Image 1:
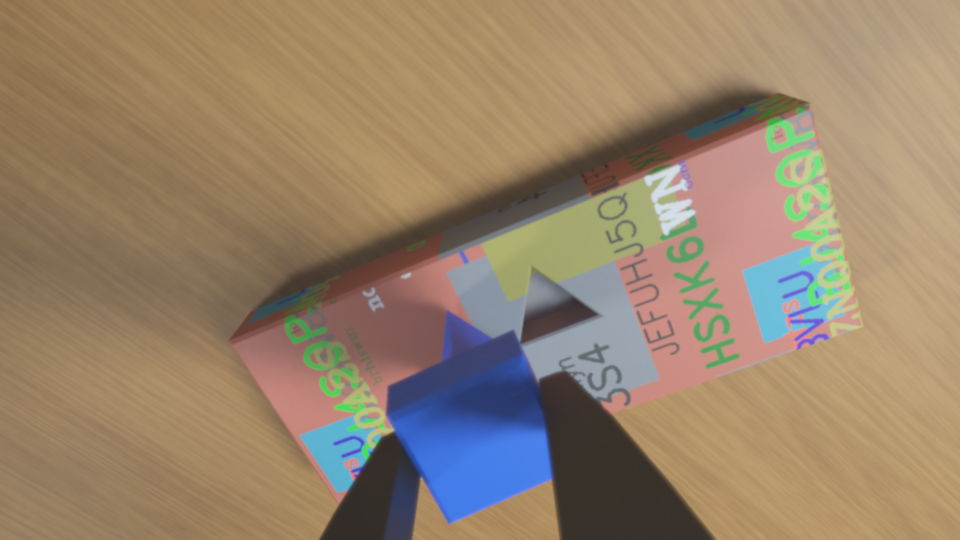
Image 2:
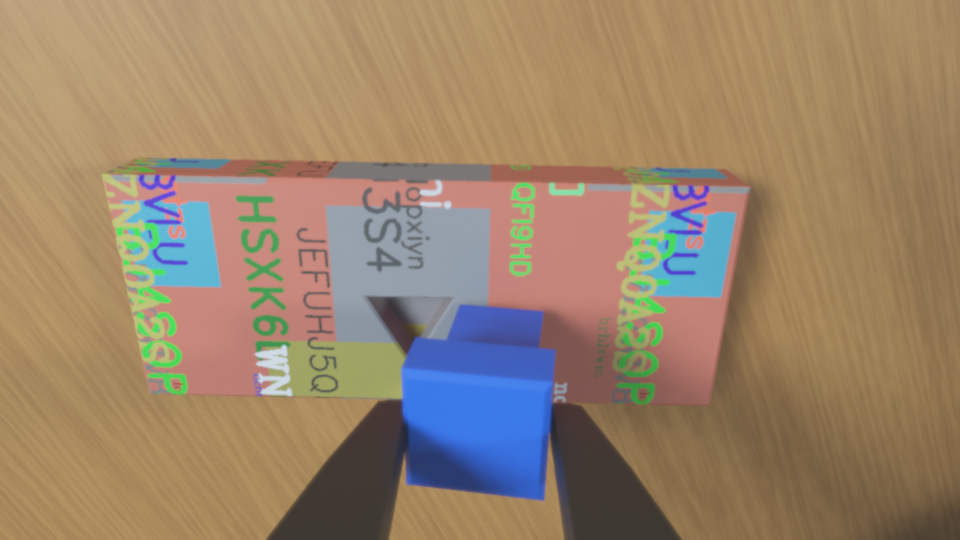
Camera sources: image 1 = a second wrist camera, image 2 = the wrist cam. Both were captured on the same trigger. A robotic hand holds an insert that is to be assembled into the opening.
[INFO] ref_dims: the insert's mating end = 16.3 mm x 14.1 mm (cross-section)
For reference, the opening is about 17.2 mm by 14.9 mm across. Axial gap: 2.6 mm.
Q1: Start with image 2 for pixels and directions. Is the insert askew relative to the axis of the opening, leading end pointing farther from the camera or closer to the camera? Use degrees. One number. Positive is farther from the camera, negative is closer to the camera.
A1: -2
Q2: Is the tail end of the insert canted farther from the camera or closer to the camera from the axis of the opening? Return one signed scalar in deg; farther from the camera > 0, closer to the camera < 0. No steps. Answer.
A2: 2
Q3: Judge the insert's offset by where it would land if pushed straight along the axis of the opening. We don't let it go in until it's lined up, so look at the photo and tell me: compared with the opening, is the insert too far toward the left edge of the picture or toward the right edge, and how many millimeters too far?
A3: Toward the right edge, 18.0 mm
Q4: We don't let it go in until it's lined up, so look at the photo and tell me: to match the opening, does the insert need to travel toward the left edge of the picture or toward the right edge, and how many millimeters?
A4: Toward the left edge, 18.0 mm
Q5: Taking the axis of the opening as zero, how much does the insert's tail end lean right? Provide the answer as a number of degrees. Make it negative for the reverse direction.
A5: -7
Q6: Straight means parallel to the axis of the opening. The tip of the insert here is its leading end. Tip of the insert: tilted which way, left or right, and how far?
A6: 7° to the right
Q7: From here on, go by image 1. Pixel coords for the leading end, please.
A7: (466, 348)
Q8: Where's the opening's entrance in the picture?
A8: (550, 310)
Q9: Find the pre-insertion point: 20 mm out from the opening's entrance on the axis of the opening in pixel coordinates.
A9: (560, 363)
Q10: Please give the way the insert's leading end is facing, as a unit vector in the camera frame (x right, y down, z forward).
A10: [-0.10, -0.31, 0.94]
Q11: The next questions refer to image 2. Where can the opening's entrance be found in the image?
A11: (410, 320)
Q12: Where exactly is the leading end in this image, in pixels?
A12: (500, 328)
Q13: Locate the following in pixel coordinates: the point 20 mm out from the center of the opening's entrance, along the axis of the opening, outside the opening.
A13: (397, 374)
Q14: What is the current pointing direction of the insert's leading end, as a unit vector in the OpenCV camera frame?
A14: [0.15, -0.41, 0.90]
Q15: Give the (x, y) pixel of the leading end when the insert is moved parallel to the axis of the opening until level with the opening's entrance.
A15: (500, 322)
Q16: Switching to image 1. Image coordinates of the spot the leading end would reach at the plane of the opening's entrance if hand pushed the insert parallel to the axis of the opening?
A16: (467, 342)
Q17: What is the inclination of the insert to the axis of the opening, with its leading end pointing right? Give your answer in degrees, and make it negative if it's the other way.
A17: -7
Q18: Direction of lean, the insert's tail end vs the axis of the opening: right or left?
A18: Right
